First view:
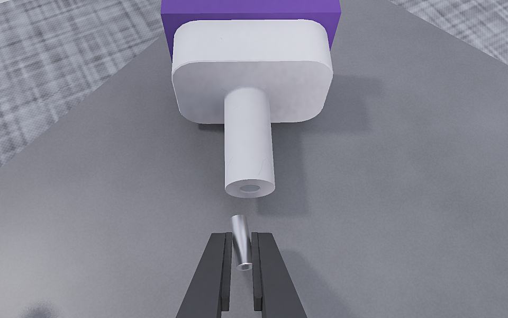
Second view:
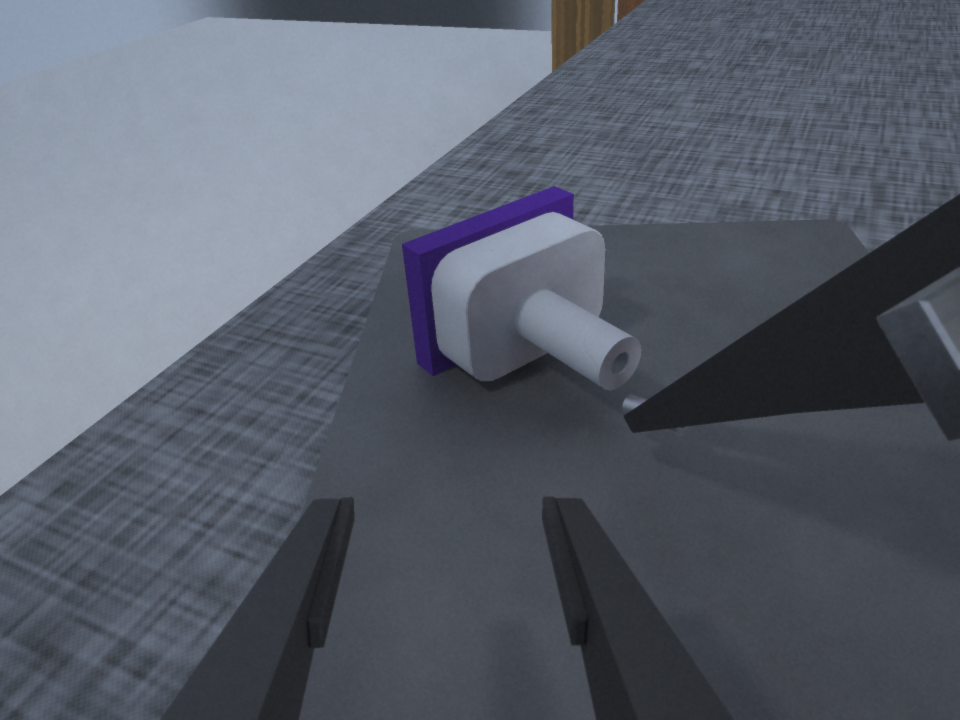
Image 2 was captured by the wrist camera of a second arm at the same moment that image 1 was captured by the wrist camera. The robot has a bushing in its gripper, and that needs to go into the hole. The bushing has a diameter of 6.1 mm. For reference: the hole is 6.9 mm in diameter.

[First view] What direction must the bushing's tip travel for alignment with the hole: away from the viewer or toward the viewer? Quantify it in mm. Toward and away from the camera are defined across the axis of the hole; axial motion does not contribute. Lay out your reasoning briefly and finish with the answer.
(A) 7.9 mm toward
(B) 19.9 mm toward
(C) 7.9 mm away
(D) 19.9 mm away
The first view: leading end at (238, 219), hole at (250, 189)
The second view: leading end at (628, 404), hole at (620, 363)
Let g be the gap along the axis, d the offset away from the first view's camera, and s the offset to the right in the first view
s ≈ -4.5 mm
In the first view it looks 10.5 mm out along the axis: 0.93 g + 0.37 d + 0.01 s = 10.5
In the second view it looks 8.8 mm across the axis (down is positive): 0.71 d - 0.71 s = 8.8
Solving: g = 8.2 mm, d = 7.9 mm
=> A
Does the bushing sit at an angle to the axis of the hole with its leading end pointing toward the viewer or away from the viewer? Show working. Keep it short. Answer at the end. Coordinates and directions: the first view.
If it were straight, the bushing would be seen about 72° from end-on
It's seen about 62° from end-on
Its back end leans 72 - 62 = 10° toward the viewer, so its leading end points away from the viewer
=> Away
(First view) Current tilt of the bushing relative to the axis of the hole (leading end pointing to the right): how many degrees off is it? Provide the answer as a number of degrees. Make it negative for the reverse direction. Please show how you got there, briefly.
Leading end at (238, 219)
10 mm back along its center line: (242, 244)
If it were straight, that would be at (238, 246)
The difference has a component of 3.4 px to the right
At about 2.91 px/mm, that's 3.4 / 2.91 = 1.2 mm
Its back end leans asin(1.2 / 10) = 7° that way, so its leading end points to the left
=> -7
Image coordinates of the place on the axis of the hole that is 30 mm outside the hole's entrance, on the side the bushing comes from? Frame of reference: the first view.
(253, 277)
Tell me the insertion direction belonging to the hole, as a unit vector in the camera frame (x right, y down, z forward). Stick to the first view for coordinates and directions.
[-0.04, -0.90, 0.44]
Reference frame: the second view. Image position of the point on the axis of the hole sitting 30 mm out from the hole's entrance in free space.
(703, 413)
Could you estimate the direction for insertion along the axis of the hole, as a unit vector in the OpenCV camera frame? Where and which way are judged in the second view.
[-0.60, -0.43, 0.67]
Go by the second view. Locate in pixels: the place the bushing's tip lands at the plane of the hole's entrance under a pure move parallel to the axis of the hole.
(608, 391)
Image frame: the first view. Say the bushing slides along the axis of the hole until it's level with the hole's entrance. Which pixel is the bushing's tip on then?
(237, 197)
